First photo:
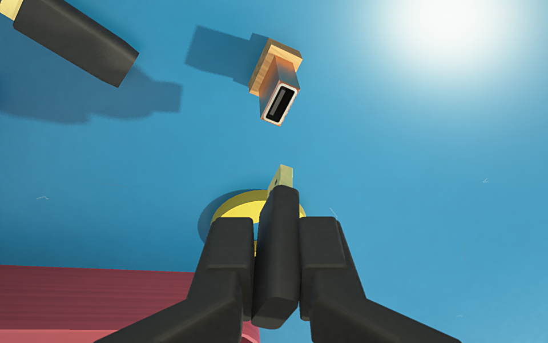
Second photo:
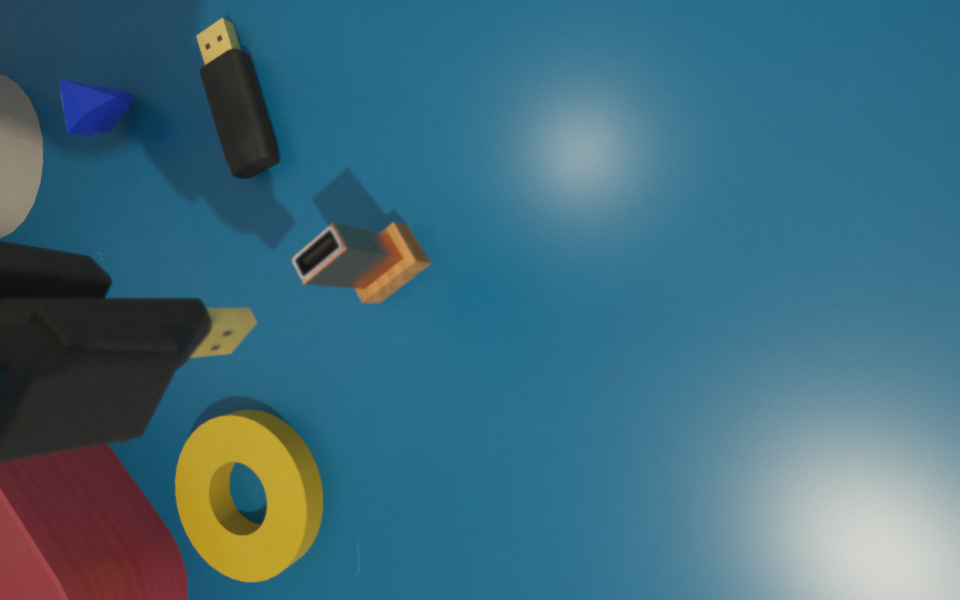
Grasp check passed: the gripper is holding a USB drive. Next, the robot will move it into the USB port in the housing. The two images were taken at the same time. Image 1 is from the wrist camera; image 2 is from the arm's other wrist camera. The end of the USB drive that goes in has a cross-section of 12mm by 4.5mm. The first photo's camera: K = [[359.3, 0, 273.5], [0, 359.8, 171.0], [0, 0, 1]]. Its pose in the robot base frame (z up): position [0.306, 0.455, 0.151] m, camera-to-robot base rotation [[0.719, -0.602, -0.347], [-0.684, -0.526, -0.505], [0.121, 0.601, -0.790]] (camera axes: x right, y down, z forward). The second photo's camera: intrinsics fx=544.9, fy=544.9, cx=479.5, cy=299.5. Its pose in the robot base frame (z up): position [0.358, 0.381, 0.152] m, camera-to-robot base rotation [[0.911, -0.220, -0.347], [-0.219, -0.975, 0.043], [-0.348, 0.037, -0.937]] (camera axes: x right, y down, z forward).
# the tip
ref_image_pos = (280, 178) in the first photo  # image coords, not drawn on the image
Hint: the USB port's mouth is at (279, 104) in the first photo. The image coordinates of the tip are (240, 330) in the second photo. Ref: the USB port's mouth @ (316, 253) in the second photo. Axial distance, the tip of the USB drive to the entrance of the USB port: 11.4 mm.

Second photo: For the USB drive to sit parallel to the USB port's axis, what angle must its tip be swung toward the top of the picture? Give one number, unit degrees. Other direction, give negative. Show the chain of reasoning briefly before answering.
Tip at (240, 330)
10 mm back along its center line: (198, 333)
If it were straight, that would be at (202, 332)
The difference has a component of 1.7 px toward the bottom of the picture
At about 4.77 px/mm, that's 1.7 / 4.77 = 0.4 mm
Its back end leans asin(0.4 / 10) = 2° that way, so its tip points toward the top of the picture
So: -2
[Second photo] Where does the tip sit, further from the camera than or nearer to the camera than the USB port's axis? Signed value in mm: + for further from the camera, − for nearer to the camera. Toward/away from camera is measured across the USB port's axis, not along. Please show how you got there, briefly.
The second photo: tip at (240, 330), USB port at (316, 253)
The first photo: tip at (280, 178), USB port at (279, 104)
Let g be the gap along the axis, d the offset away from the second photo's camera, and s the offset downward in the second photo
s ≈ 18.9 mm
In the second photo it looks 13.9 mm out along the axis: 0.64 g + 0.76 d - 0.08 s = 13.9
In the first photo it looks -3.8 mm across the axis (right is positive): -0.94 d + 0.33 s = -3.8
Solving: g = 11.4 mm, d = 10.7 mm
So: +10.7
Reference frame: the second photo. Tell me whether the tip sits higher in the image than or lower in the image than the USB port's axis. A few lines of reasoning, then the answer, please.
Tip at (240, 330), USB port at (316, 253)
Gap along the axis ≈ 11.4 mm
Pushed straight in, it lands at (277, 329)
Its miss has a component of 78.1 px toward the bottom of the picture
Scale that way ≈ 4.14 px/mm
Offset = 78.1 / 4.14 = 18.9 mm
So: lower
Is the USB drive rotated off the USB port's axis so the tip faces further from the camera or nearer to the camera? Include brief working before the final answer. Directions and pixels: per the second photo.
If it were straight, the USB drive would be seen about 46° from end-on
It's seen about 54° from end-on
Its back end leans 54 - 46 = 8° further from the camera, so its tip points nearer to the camera
So: nearer
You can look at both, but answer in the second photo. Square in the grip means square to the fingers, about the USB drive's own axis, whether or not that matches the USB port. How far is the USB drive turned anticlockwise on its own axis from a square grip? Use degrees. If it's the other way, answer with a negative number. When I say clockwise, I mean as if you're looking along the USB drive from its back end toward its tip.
-22
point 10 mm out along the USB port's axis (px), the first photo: (282, 118)
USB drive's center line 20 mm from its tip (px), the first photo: (277, 222)
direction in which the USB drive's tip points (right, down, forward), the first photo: [0.04, -0.65, 0.76]
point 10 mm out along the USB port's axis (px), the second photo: (286, 248)
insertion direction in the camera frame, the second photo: [0.39, 0.02, 0.92]
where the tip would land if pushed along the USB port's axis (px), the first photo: (277, 159)
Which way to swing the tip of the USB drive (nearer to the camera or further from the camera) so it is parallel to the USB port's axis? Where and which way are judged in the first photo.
further
